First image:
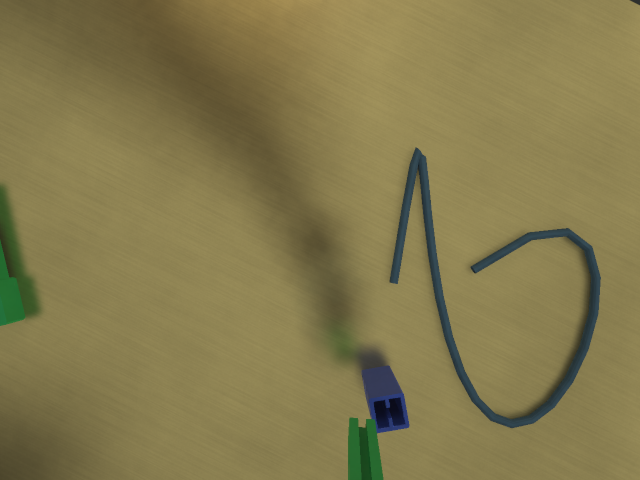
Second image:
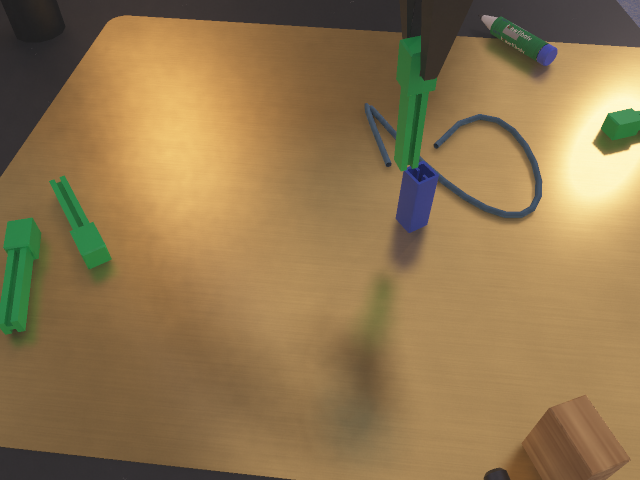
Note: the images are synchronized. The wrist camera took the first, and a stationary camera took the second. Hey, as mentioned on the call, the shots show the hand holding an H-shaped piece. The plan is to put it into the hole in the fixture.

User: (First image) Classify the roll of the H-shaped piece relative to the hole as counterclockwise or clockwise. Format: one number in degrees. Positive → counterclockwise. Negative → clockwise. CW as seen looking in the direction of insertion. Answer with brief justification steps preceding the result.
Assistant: Across its tip, its midline runs from (348, 430) to (374, 432)
Matched to the hole, that would run from (348, 432) to (374, 429)
So it's rolled about 13° clockwise
Answer: -13
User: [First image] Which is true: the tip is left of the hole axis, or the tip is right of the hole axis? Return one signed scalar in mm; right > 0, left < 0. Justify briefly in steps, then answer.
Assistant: Tip at (361, 431), hole at (389, 413)
Gap along the axis ≈ 13.5 mm
Pushed straight in, it lands at (359, 418)
Its miss has a component of 30.5 px left
Scale that way ≈ 2.21 px/mm
Offset = 30.5 / 2.21 = 13.8 mm
Answer: -13.8
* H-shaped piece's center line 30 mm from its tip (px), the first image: (363, 466)
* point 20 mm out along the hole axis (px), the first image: (395, 431)
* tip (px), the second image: (405, 163)
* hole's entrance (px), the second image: (421, 172)
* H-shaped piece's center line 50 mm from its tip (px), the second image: (414, 93)
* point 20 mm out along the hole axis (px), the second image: (426, 147)
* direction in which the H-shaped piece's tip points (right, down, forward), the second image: [0.03, 0.62, 0.78]
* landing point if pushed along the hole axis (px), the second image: (403, 180)
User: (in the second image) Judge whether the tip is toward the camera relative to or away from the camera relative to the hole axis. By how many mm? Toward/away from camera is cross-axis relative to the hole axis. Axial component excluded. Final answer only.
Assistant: toward, 9.6 mm
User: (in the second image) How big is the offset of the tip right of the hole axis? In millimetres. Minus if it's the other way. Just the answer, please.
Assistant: -10.0
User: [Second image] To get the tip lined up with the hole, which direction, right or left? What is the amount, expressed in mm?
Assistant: right, 10.0 mm
